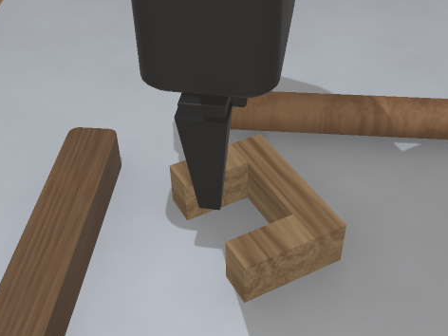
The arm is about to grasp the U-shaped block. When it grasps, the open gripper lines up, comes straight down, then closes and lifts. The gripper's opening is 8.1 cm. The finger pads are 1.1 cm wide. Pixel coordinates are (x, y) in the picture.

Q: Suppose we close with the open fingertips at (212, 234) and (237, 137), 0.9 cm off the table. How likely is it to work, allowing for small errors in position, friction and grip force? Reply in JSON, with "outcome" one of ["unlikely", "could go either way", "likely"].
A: {"outcome": "could go either way"}
